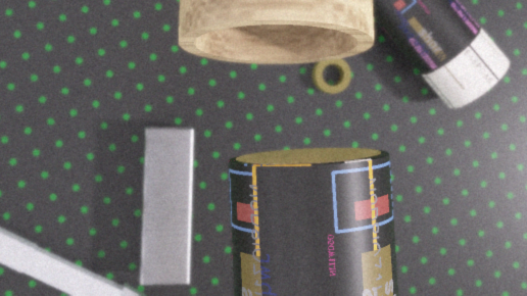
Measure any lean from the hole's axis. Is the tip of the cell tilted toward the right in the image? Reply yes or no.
no

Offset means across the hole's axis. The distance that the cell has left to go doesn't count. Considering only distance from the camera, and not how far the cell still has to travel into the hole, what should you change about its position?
Move it farther from the camera

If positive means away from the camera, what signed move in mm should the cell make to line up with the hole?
+2.0 mm

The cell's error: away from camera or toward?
Toward the camera.

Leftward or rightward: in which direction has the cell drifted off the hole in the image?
Rightward

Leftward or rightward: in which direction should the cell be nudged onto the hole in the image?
Leftward

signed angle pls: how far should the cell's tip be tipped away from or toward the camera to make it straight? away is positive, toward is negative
+10°
